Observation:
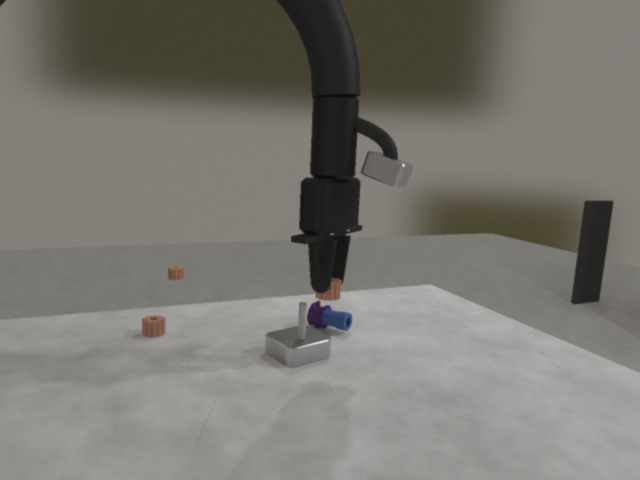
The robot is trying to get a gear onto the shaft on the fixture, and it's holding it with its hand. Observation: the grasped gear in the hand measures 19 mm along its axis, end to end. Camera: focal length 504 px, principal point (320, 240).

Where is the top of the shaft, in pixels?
(303, 302)
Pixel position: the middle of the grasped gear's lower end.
(327, 297)
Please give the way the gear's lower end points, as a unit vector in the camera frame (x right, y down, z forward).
[-0.04, 0.99, 0.16]
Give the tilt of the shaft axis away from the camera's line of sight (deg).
73 degrees
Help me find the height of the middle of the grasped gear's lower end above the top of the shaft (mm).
11 mm
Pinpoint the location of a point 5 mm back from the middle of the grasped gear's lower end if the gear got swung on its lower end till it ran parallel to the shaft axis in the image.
(328, 292)
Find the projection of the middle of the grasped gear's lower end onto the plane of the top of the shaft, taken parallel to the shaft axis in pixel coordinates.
(327, 308)
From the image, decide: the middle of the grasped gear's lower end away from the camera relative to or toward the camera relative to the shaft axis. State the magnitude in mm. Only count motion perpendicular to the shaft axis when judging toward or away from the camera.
Can't tell exactly from this view: somewhere between 25 mm toward and 10 mm toward. A closer look or another angle would help.
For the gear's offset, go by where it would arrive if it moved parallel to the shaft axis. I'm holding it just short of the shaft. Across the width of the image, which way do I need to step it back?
To the left.
